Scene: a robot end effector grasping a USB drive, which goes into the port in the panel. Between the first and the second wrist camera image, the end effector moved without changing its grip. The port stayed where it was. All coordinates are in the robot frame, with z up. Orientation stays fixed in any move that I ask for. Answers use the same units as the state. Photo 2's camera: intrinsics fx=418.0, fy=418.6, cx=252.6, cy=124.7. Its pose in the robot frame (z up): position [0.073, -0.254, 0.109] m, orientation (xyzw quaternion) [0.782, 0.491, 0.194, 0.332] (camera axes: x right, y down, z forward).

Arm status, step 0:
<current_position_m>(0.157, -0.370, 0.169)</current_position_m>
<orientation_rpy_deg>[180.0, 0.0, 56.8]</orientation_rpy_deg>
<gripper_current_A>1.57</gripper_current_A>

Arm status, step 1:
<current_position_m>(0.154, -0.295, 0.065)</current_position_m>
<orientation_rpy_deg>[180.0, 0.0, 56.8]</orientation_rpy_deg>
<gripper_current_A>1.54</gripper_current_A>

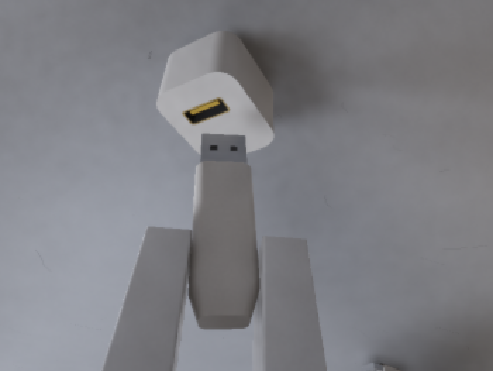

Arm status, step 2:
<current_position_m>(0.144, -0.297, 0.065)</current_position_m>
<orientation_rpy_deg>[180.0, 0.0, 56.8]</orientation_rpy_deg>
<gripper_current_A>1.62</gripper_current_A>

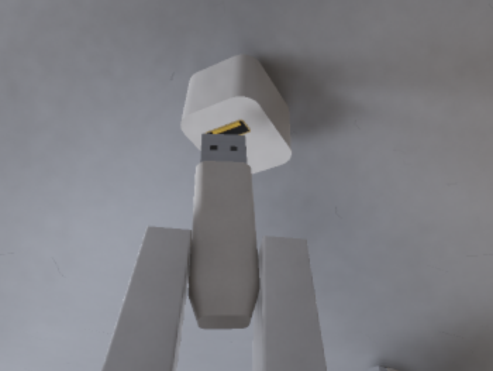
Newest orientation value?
[180.0, 0.0, 56.8]

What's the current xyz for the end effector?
(0.144, -0.297, 0.065)

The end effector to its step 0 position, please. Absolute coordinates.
(0.157, -0.370, 0.169)
